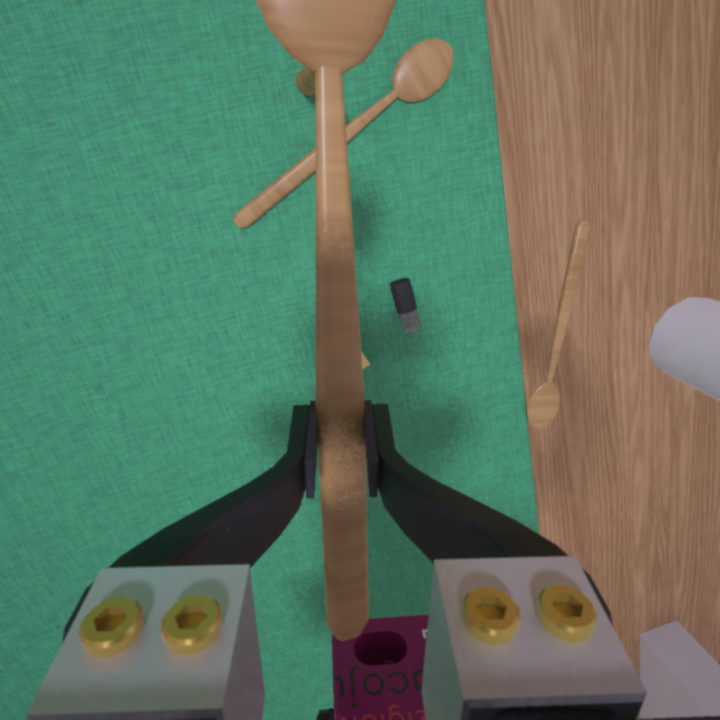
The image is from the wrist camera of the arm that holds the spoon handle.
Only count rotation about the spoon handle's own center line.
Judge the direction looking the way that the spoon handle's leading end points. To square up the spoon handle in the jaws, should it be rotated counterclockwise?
No

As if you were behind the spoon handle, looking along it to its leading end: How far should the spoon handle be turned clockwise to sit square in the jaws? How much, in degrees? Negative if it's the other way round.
18

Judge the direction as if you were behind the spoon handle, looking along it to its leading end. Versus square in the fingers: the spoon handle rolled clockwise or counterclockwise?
Counterclockwise
